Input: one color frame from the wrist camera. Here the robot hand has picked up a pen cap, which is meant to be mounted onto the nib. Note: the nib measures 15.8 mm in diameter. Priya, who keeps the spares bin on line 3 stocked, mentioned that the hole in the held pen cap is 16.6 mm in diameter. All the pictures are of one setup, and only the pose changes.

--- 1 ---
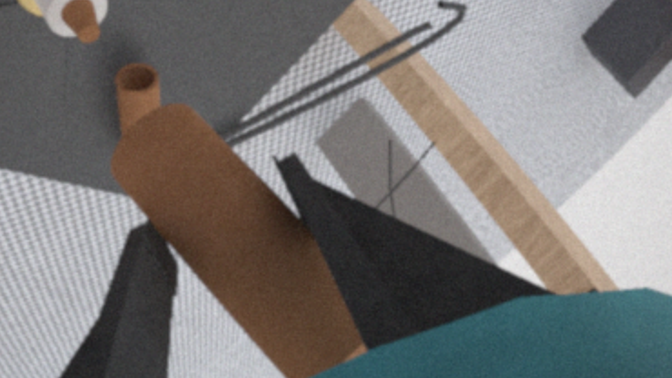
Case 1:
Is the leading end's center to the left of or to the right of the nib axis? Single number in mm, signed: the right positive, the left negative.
0.9

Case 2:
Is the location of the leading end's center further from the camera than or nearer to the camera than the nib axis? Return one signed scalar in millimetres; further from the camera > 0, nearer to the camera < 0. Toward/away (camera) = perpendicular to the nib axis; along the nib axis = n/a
6.2
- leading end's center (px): [153, 144]
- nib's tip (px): [89, 34]
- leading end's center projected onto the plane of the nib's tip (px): [102, 50]
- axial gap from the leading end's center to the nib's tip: 29.2 mm

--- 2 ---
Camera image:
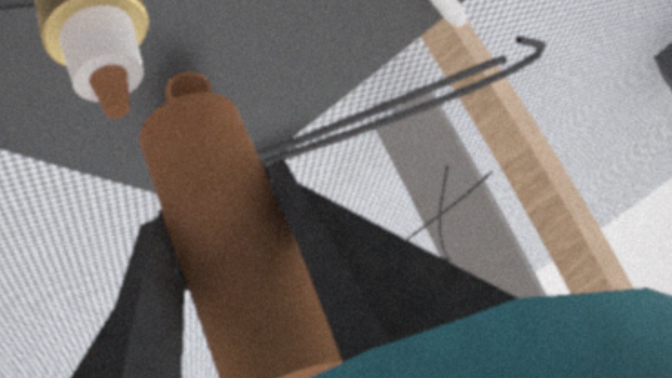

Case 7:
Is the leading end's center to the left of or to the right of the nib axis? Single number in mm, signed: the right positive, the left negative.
12.2

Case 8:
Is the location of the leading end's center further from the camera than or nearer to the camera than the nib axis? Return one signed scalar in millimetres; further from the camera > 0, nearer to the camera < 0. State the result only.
9.7
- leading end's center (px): [188, 128]
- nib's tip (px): [117, 110]
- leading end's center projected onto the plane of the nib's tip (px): [185, 119]
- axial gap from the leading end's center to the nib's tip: 2.2 mm

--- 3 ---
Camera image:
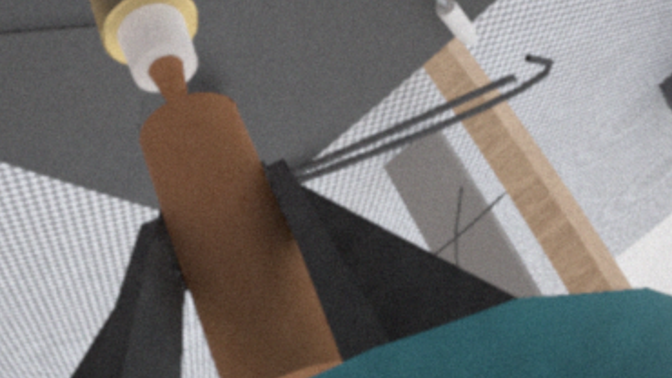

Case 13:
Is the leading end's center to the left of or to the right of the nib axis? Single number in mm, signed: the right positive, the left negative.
0.0

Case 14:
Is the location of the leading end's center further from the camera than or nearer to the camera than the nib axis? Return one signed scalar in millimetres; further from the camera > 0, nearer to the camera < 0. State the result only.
0.0
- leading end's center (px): [188, 128]
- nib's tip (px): [176, 95]
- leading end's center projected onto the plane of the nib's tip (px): [176, 95]
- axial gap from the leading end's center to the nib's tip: 9.1 mm

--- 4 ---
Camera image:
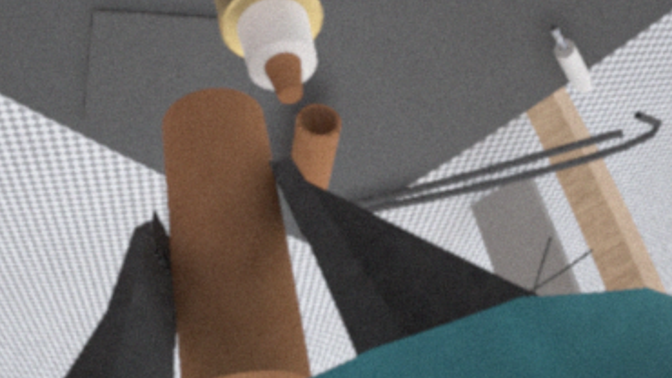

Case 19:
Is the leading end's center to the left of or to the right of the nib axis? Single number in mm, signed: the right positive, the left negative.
-16.2

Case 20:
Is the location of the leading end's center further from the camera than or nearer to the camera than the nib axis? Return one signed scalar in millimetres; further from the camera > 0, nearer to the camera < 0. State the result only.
3.1
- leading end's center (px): [213, 122]
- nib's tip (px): [290, 95]
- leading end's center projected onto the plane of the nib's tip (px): [212, 121]
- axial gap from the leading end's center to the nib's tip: 0.4 mm

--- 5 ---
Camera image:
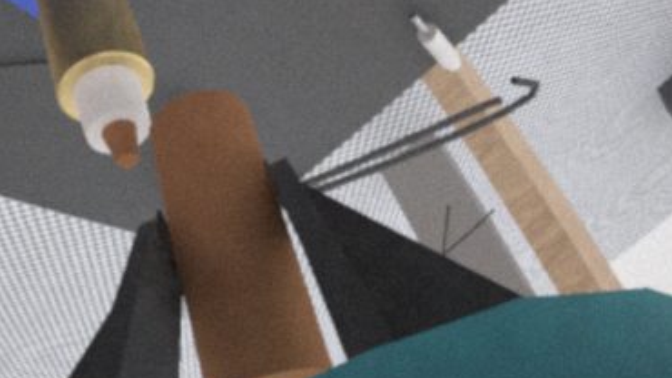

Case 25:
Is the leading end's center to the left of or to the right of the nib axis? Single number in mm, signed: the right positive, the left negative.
16.1

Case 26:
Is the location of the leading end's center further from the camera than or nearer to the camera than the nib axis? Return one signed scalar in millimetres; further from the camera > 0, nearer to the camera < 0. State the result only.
-6.0
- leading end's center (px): [199, 125]
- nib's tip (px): [128, 161]
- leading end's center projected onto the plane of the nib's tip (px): [196, 117]
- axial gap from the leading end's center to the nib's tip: 2.1 mm

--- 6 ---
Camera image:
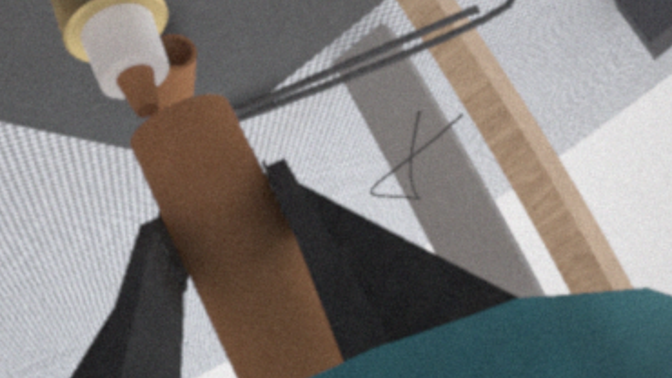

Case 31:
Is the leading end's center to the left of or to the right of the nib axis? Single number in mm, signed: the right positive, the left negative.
4.6

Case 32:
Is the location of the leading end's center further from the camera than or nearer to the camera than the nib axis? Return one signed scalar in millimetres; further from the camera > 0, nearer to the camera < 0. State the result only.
1.6
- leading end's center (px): [179, 123]
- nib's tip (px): [148, 110]
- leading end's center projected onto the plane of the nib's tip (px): [171, 105]
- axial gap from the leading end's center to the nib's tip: 4.2 mm

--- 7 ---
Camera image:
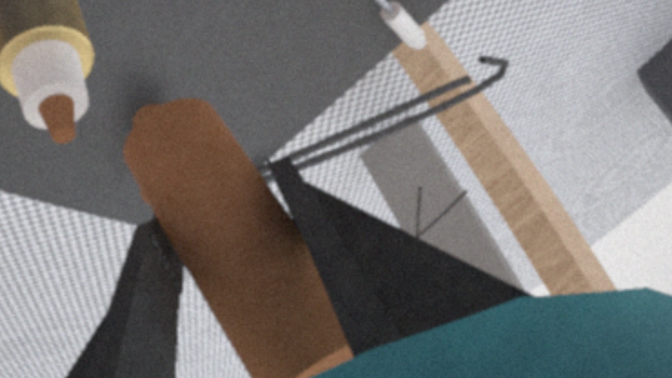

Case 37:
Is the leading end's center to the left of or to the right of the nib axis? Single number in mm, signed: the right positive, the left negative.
20.4

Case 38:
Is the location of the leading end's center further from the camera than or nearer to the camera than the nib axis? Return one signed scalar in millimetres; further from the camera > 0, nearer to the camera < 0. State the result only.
-0.1
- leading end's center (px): [170, 136]
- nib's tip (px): [64, 136]
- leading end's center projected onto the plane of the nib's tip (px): [157, 104]
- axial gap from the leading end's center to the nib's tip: 8.9 mm

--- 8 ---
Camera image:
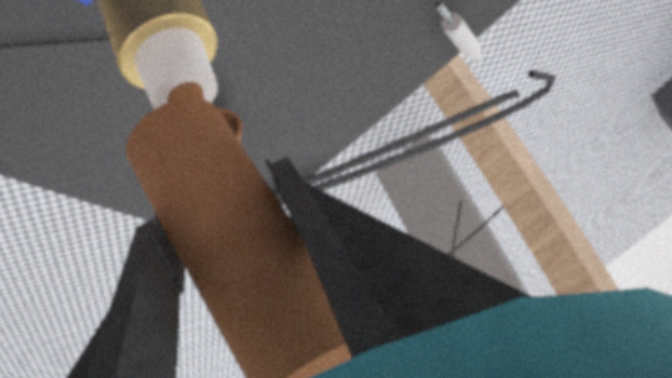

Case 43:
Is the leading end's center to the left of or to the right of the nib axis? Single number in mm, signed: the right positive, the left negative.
-5.2

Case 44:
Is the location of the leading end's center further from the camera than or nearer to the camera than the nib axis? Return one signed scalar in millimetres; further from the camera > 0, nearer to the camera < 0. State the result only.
-1.2
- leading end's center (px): [173, 136]
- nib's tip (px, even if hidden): [196, 124]
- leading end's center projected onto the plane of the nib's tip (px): [171, 130]
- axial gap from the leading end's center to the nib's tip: 1.6 mm
